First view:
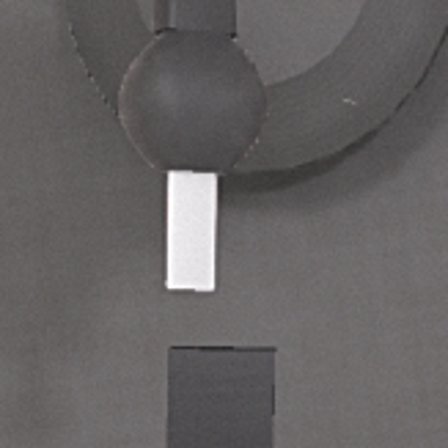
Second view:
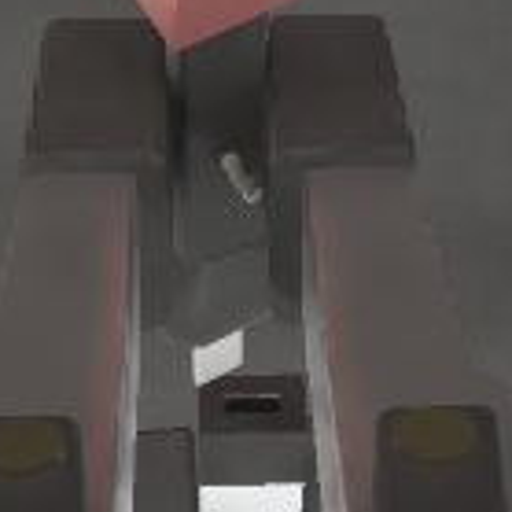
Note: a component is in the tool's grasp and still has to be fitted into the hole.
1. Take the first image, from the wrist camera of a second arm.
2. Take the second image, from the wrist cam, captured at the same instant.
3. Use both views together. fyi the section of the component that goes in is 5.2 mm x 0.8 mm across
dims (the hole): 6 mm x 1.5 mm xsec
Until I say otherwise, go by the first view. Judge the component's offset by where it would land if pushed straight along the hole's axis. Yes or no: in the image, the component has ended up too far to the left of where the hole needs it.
Yes
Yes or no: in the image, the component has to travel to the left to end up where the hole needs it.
No
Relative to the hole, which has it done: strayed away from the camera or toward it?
away
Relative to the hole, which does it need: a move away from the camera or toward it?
toward
